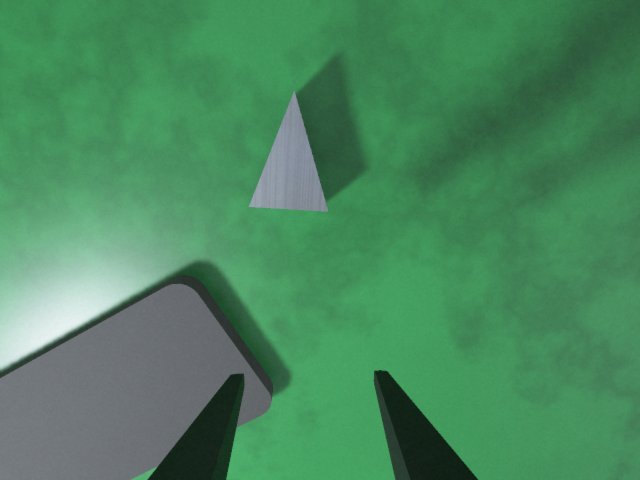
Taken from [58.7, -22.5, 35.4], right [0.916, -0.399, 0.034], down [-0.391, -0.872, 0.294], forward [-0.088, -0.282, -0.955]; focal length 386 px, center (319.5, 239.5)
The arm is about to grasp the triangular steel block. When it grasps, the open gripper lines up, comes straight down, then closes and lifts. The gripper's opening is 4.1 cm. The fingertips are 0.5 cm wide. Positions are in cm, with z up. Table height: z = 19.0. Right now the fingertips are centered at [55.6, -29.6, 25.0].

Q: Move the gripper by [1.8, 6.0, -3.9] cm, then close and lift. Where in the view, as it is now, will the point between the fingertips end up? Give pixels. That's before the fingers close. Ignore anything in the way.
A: [288, 165]

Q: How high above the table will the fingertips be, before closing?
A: 2.1 cm

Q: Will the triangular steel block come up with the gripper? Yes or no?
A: No
